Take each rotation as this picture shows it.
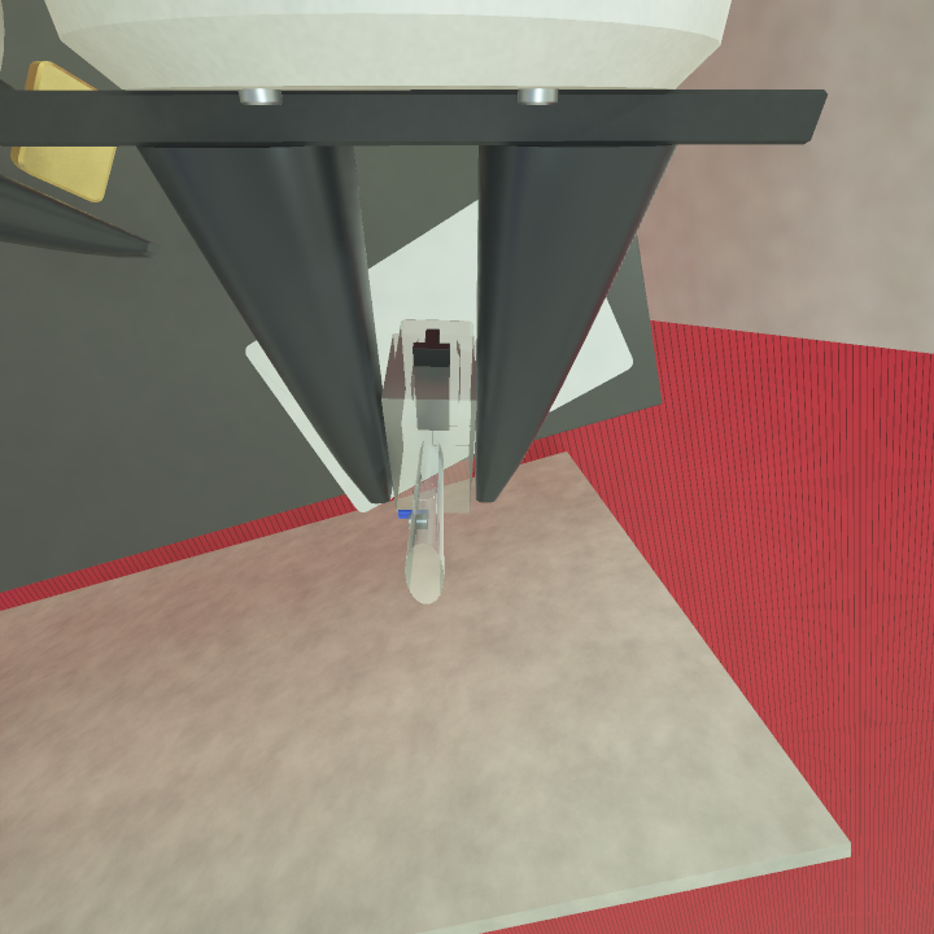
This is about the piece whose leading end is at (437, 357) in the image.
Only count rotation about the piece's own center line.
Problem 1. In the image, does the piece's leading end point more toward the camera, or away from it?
away
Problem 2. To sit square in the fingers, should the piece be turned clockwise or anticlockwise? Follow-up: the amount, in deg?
2° anticlockwise
